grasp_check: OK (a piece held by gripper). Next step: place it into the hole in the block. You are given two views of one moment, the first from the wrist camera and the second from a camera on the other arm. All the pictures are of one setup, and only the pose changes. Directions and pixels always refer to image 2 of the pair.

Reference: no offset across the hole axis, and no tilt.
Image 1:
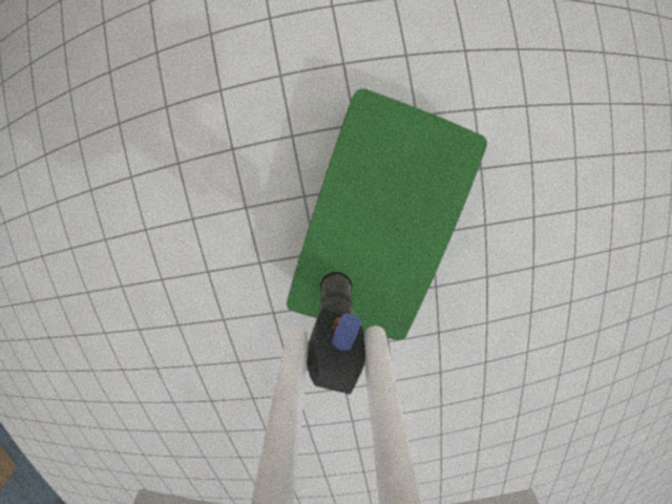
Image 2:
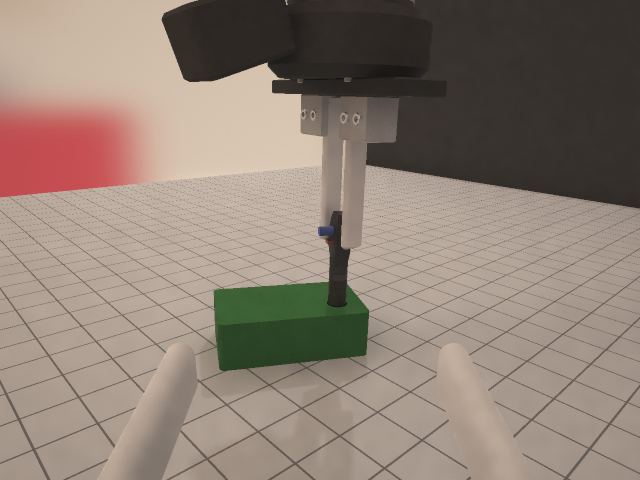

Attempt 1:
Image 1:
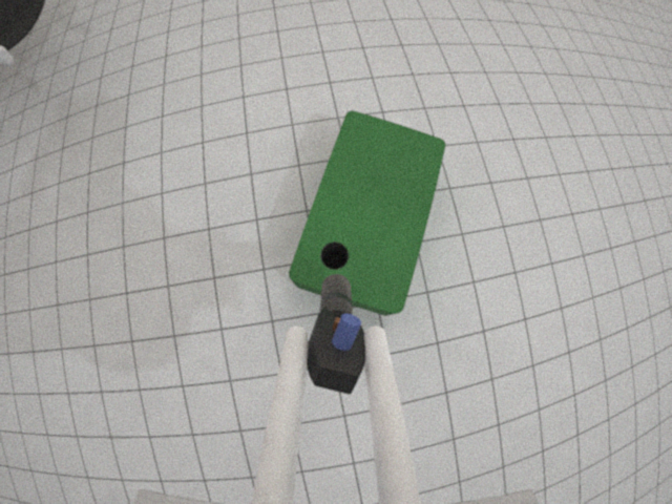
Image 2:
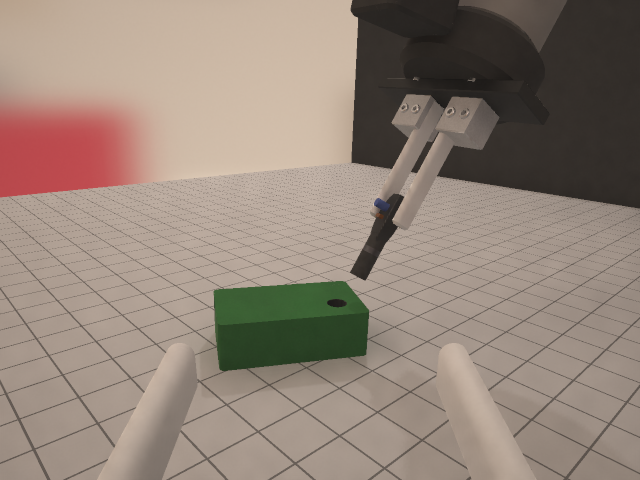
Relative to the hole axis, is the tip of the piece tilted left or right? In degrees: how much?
25° left

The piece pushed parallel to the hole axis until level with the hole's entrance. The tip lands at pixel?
(356, 298)

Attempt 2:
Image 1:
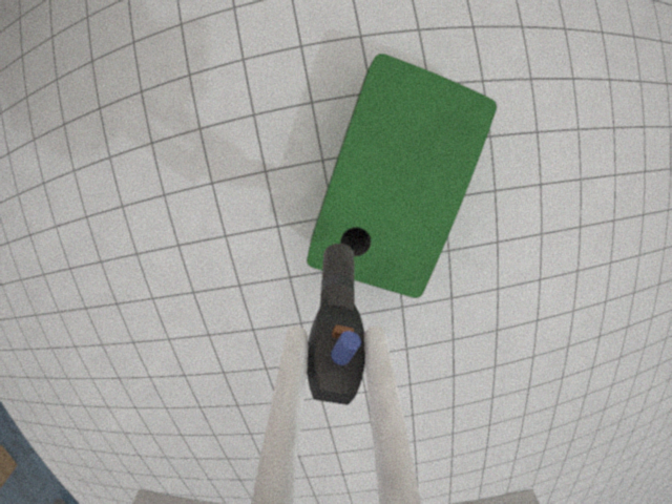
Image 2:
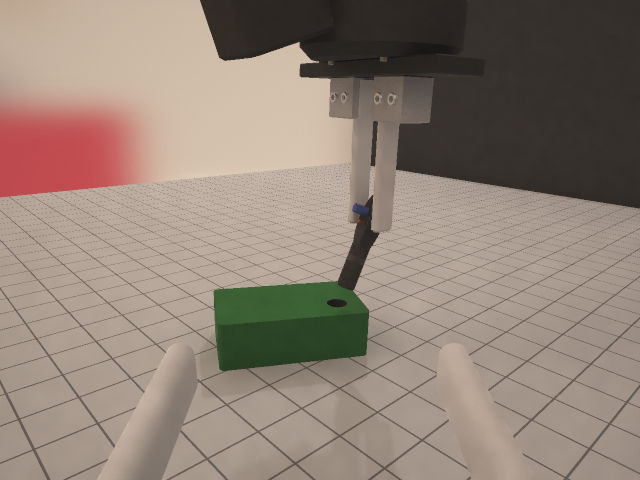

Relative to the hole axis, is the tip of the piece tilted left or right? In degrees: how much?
18° left

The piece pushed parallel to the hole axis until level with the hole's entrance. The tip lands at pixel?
(344, 306)

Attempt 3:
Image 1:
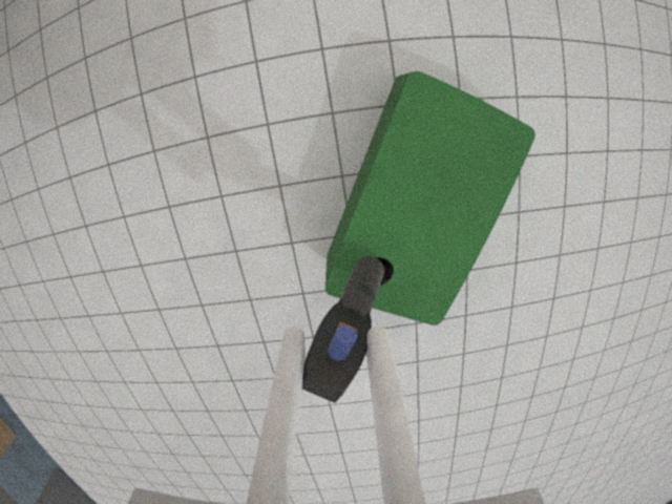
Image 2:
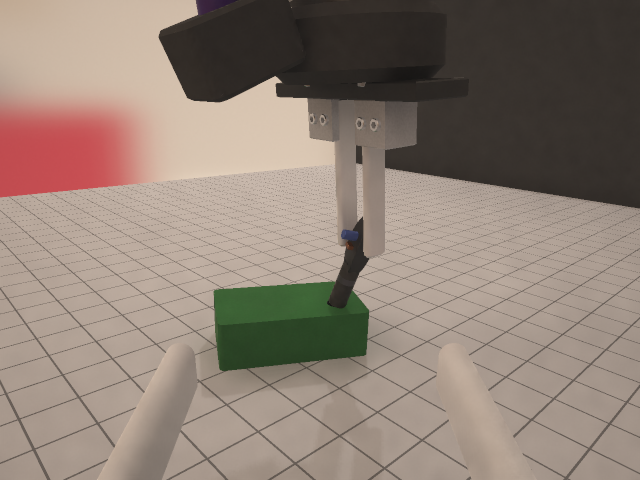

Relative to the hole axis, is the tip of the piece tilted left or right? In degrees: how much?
17° left

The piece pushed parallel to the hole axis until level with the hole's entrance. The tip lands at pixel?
(336, 305)

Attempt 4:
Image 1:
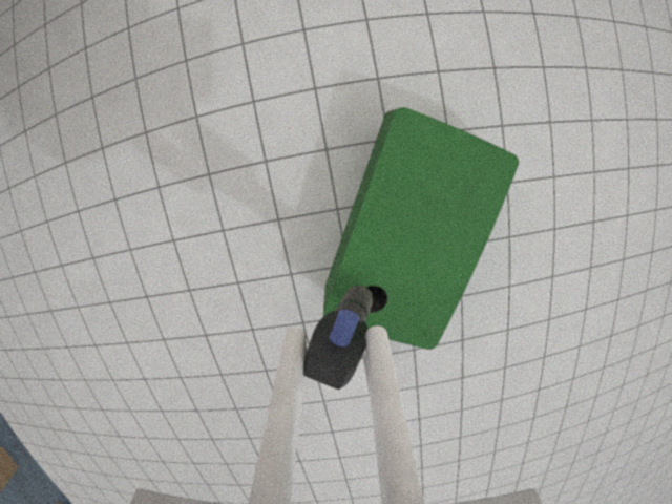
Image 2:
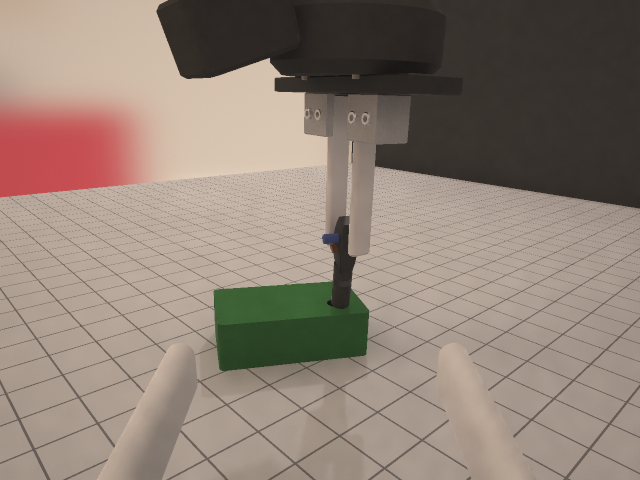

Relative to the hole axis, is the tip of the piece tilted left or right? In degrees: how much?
1° left

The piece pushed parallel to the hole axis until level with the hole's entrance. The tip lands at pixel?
(340, 306)
